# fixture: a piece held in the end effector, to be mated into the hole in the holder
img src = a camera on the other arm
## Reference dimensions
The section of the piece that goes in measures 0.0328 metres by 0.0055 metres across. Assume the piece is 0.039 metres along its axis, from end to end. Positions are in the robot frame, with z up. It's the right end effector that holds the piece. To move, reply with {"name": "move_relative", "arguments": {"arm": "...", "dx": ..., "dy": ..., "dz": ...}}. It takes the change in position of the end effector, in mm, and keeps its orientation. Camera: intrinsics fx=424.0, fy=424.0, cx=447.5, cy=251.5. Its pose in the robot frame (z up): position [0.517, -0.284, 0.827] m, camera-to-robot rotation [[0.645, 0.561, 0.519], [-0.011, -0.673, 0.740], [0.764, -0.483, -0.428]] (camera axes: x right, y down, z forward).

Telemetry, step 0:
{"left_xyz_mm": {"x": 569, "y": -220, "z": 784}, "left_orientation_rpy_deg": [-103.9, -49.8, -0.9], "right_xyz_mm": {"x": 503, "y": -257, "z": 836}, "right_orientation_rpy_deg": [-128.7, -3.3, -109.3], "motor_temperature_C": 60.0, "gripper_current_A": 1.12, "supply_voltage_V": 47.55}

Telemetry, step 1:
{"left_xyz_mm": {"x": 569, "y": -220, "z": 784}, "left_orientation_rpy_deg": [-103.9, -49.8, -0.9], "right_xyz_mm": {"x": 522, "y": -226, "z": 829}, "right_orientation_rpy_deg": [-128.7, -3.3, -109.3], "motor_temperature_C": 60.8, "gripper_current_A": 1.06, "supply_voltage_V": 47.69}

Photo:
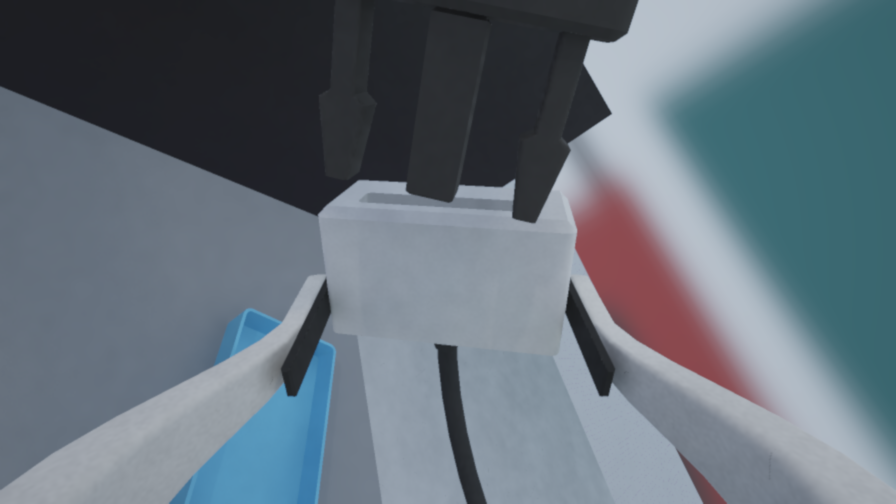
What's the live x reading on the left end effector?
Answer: 569 mm

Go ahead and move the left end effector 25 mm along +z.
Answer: {"name": "move_relative", "arguments": {"arm": "left", "dx": 0, "dy": 0, "dz": 25}}
